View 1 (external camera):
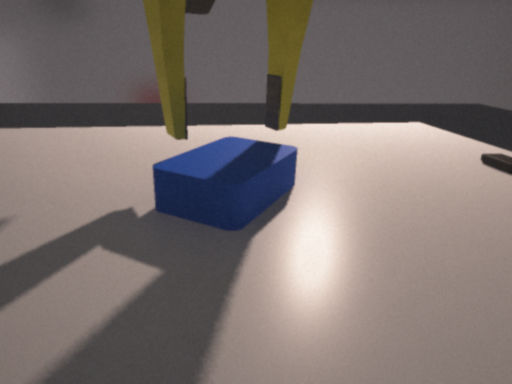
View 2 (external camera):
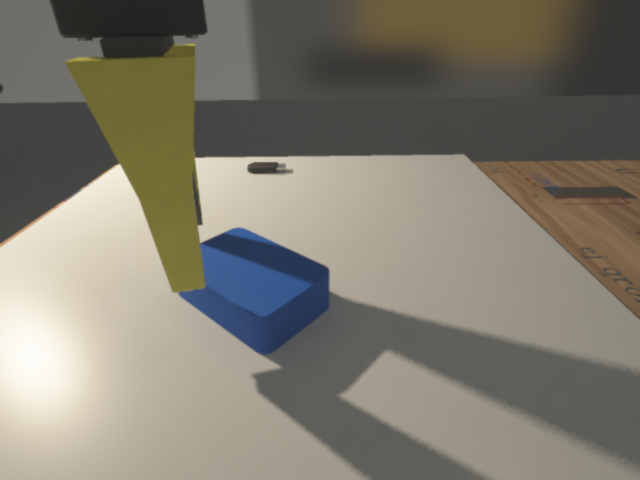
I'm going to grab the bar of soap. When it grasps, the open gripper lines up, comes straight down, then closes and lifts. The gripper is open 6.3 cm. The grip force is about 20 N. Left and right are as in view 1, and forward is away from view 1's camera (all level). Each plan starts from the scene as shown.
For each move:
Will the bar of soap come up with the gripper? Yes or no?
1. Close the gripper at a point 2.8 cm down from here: No
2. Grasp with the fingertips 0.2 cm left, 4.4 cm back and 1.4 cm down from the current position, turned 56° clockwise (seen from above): Yes
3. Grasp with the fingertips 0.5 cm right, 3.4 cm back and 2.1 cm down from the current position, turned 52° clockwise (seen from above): Yes
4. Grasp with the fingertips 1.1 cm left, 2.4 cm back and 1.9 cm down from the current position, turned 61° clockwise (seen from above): No
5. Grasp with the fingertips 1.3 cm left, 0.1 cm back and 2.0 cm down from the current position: No
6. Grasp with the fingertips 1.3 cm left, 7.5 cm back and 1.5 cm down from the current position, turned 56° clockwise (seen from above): No
